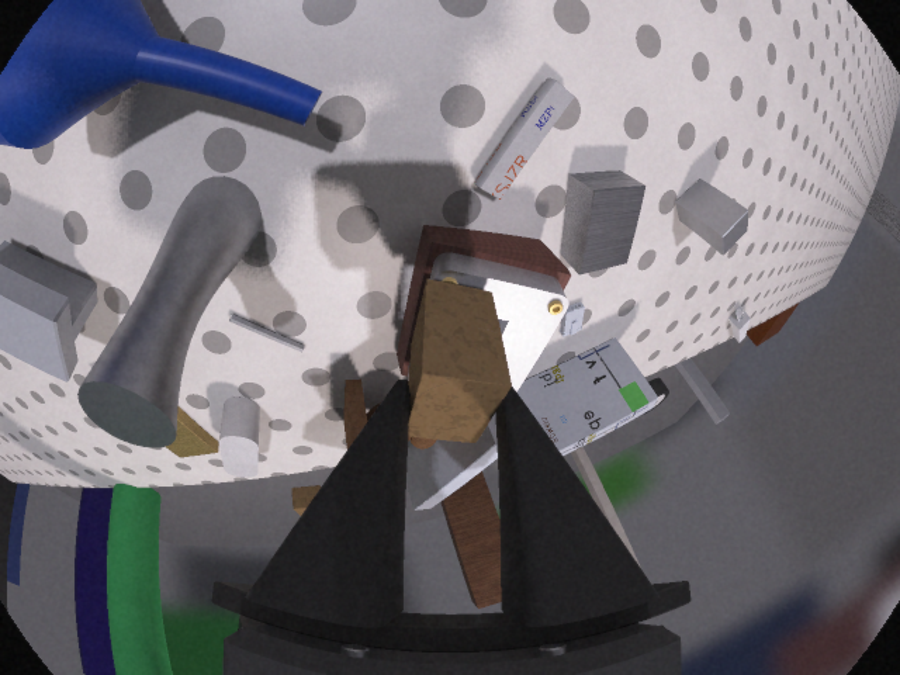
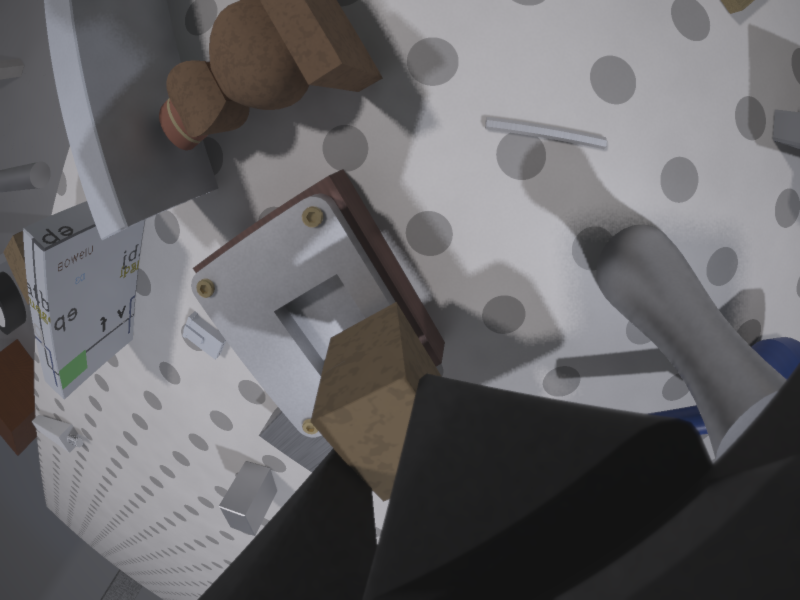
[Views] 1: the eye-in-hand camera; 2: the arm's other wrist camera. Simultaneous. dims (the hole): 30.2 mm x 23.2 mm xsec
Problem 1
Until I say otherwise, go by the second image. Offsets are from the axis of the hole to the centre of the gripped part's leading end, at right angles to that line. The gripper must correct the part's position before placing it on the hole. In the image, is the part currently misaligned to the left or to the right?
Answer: To the right

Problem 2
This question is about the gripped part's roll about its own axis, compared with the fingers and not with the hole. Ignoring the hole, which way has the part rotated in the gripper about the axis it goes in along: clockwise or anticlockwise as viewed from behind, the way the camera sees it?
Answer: clockwise

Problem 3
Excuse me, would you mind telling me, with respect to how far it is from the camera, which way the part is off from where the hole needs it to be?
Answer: Too far from the camera

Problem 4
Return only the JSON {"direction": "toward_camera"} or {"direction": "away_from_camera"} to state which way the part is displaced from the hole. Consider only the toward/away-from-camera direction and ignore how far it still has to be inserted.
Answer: {"direction": "away_from_camera"}

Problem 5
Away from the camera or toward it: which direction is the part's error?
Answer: Away from the camera.
